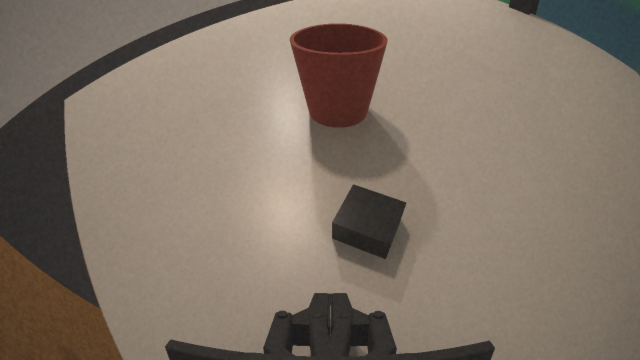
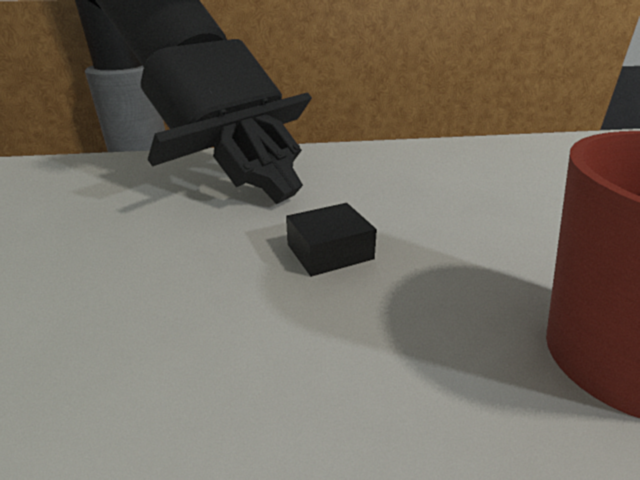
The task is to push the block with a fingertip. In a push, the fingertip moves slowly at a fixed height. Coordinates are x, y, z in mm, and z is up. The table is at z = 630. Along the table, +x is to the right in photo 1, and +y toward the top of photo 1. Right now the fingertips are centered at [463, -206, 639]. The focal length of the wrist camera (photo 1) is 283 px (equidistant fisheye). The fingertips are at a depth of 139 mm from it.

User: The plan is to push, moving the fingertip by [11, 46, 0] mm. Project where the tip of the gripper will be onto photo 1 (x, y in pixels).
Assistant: [346, 229]

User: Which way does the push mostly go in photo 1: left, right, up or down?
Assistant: up

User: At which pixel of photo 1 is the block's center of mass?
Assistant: [369, 220]

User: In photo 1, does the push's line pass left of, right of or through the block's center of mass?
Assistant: Left of it

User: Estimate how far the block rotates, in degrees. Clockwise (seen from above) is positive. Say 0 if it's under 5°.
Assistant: 13

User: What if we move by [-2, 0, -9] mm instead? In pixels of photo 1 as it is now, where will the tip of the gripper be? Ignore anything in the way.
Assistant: [327, 307]
